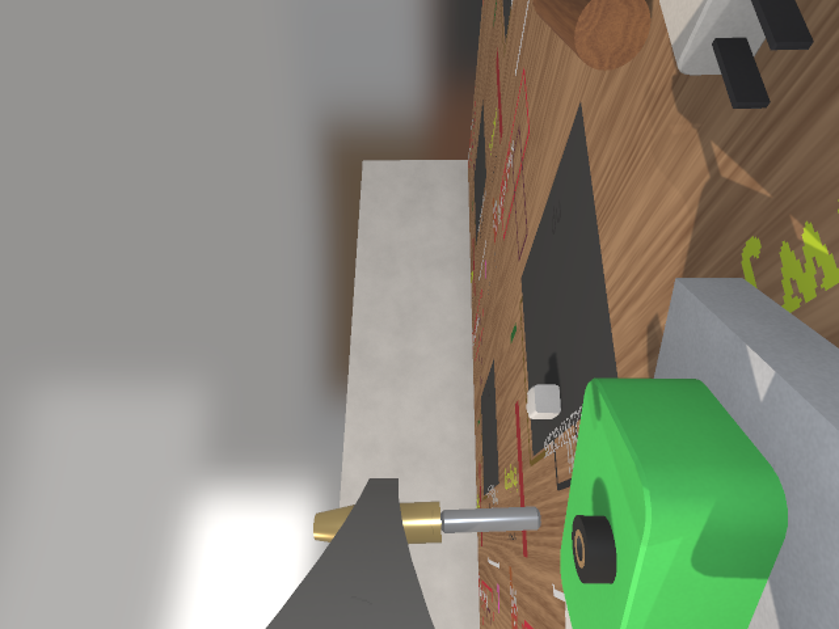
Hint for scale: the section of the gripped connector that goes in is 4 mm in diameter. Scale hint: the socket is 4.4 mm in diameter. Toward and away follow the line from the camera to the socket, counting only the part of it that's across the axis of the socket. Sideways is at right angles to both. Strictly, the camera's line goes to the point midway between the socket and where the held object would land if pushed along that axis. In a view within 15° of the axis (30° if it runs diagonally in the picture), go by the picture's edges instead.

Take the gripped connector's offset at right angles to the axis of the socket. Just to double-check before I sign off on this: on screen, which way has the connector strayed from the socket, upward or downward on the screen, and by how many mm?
Upward, 5.2 mm
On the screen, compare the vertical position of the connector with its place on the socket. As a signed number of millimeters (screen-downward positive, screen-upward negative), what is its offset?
-5.2 mm
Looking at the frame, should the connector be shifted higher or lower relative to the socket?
Lower
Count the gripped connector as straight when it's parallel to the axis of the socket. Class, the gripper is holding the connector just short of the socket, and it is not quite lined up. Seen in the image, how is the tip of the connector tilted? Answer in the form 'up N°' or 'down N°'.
up 3°
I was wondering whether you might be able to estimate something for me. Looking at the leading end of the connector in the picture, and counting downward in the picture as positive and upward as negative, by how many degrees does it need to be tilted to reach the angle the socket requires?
+3°
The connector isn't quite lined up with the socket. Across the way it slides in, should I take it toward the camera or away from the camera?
away
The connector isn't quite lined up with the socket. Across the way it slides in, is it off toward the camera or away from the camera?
toward
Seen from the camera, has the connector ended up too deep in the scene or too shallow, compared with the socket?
Too shallow
